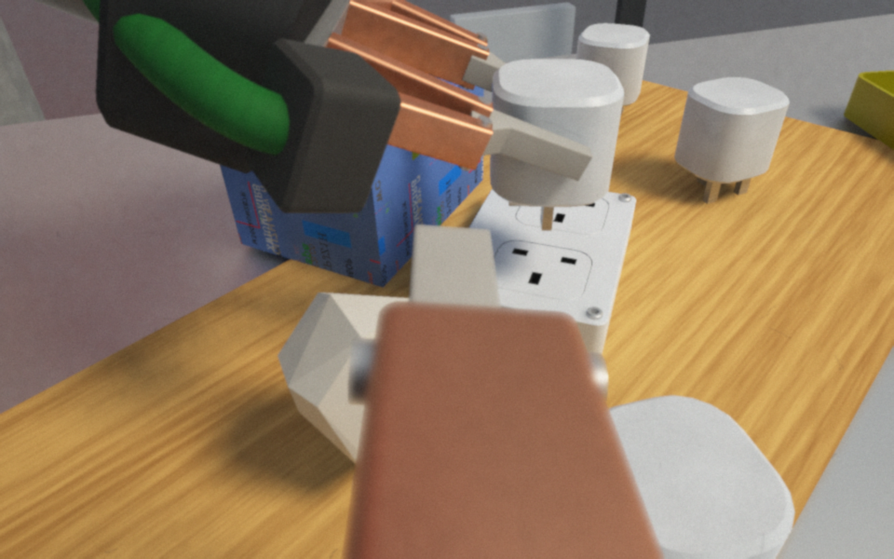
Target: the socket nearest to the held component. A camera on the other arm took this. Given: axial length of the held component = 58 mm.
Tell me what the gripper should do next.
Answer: Twist the held component 18 degrees clockwise, as seen from its back end. Then slide it straight in.
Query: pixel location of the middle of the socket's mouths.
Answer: [539, 268]
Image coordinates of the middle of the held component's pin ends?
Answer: [543, 216]
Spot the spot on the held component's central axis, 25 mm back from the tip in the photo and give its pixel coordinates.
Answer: [549, 161]
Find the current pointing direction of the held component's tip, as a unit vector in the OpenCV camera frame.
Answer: [0.01, 0.79, 0.61]
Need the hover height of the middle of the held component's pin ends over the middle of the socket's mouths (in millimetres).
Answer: 27
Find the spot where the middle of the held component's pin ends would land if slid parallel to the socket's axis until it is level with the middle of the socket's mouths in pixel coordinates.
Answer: [539, 268]
